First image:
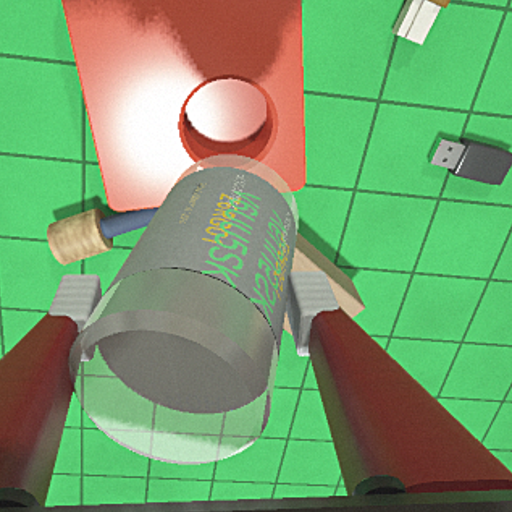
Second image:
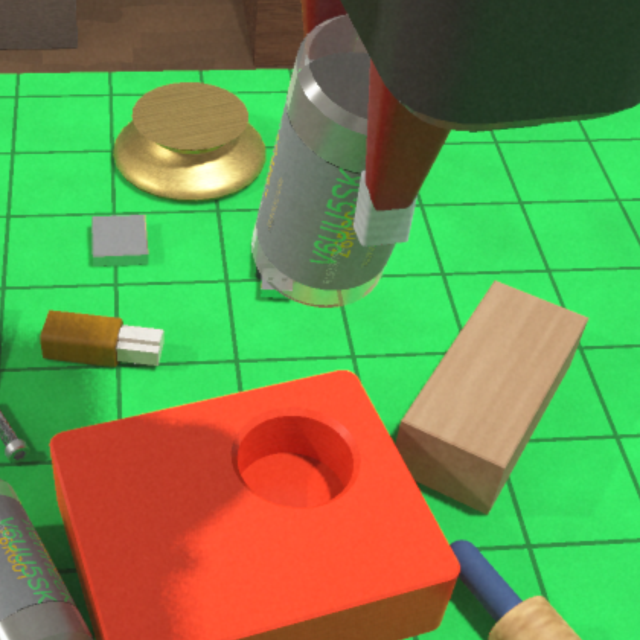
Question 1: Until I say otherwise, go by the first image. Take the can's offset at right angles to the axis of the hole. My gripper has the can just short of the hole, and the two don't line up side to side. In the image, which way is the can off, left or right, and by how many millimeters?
Left, 3.2 mm
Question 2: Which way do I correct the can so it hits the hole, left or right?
right
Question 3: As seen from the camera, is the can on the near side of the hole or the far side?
near
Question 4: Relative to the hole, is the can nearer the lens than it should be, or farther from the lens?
Nearer
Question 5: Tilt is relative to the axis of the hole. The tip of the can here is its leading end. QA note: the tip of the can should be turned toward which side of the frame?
Left
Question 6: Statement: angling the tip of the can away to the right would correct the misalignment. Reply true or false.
false
